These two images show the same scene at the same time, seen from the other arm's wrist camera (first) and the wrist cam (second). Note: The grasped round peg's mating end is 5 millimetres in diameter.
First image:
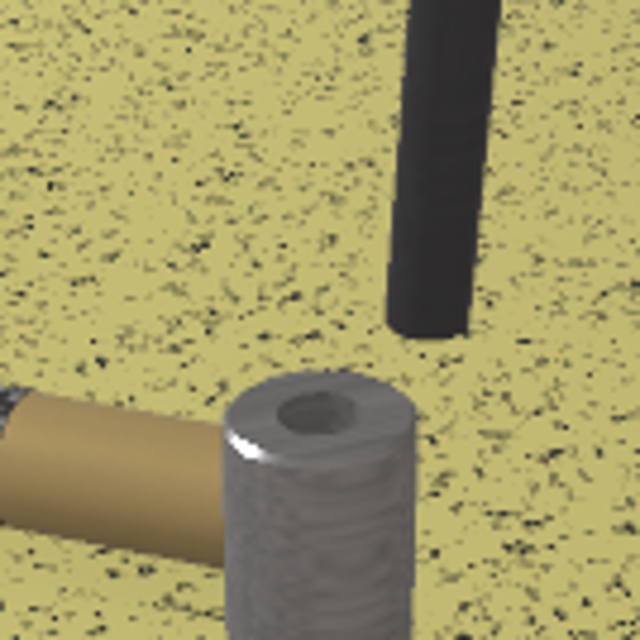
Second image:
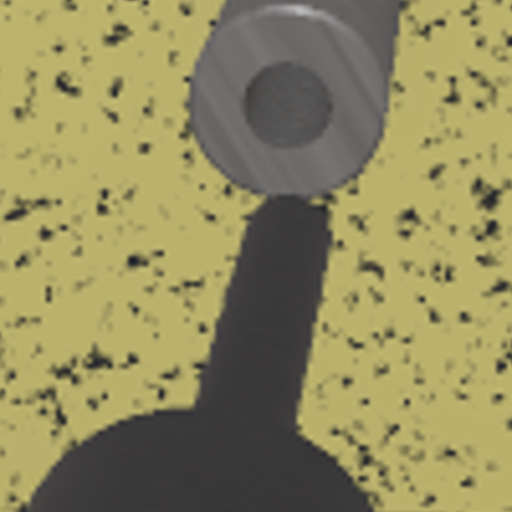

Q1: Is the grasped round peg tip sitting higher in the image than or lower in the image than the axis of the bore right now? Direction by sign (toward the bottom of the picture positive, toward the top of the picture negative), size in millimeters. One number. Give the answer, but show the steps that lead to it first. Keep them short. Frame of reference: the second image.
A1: Leading end at (288, 236), bore at (287, 106)
Gap along the axis ≈ 6.2 mm
Pushed straight in, it lands at (295, 208)
Its miss has a component of 102.1 px toward the bottom of the picture
Scale that way ≈ 16.55 px/mm
Offset = 102.1 / 16.55 = 6.2 mm
Answer: 6.2
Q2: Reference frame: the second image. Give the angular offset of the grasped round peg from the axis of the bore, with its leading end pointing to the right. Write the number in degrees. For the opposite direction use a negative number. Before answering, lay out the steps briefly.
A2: Leading end at (288, 236)
30 mm back along its center line: (238, 442)
If it were straight, that would be at (246, 408)
The difference has a component of 9.7 px to the left
At about 21.48 px/mm, that's 9.7 / 21.48 = 0.5 mm
Its back end leans asin(0.5 / 30) = 1° that way, so its leading end points to the right
Answer: 1
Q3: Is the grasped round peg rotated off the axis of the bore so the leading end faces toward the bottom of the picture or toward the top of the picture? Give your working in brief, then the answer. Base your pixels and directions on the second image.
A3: Leading end at (288, 236)
30 mm back along its center line: (238, 442)
If it were straight, that would be at (246, 408)
The difference has a component of 33.8 px toward the bottom of the picture
At about 20.22 px/mm, that's 33.8 / 20.22 = 1.7 mm
Its back end leans asin(1.7 / 30) = 3° that way, so its leading end points toward the top of the picture
Answer: Up
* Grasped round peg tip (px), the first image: (426, 320)
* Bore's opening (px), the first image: (320, 413)
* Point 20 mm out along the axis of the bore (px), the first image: (321, 85)
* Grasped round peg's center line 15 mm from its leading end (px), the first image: (449, 68)
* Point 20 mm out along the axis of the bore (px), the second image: (261, 192)
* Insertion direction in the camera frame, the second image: [-0.02, -0.35, 0.94]
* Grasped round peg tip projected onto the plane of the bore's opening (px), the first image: (424, 416)
